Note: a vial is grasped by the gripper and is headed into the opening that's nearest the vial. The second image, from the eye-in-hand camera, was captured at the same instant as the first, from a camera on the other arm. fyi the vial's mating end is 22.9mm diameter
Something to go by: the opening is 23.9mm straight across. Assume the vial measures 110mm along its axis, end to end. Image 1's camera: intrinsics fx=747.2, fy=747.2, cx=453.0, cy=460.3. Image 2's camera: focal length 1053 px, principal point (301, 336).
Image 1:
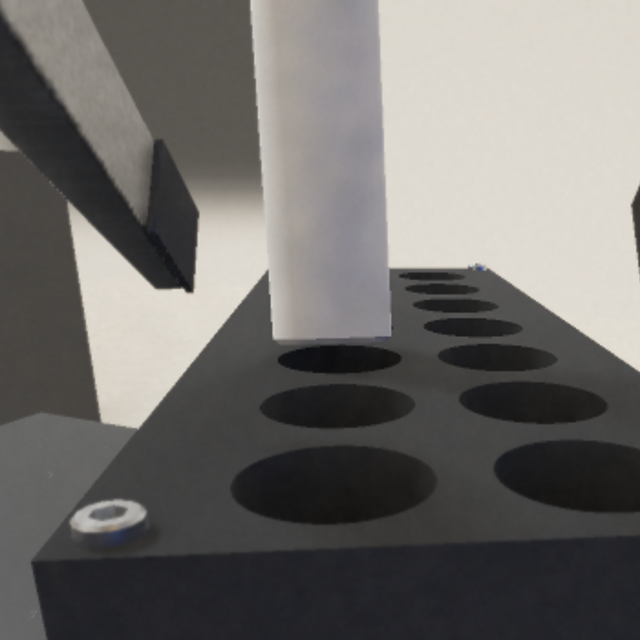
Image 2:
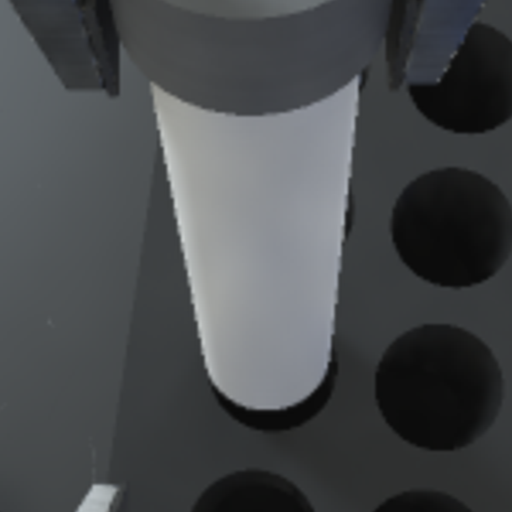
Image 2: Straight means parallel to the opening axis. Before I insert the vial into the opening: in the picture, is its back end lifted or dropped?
Lifted
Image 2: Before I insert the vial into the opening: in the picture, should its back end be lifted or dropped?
Dropped
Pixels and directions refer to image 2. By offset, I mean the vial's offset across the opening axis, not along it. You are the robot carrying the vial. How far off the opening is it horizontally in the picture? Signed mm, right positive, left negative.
-1.0 mm
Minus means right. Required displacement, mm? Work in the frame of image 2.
-1.0 mm
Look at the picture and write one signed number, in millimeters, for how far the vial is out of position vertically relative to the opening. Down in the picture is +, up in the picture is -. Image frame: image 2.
-2.3 mm
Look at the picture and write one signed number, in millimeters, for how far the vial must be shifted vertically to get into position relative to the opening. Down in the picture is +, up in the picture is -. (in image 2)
+2.3 mm
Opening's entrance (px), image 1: (340, 358)
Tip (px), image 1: (333, 342)
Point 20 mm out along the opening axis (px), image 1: (336, 251)
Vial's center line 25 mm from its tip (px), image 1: (326, 209)
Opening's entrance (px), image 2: (272, 367)
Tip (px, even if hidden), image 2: (267, 352)
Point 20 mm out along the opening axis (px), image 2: (271, 347)
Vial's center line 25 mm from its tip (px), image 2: (264, 296)
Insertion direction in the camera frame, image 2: [-0.01, 0.20, 0.98]
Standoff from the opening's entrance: 2.6 mm
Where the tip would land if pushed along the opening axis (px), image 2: (267, 355)
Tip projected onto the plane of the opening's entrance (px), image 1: (333, 355)
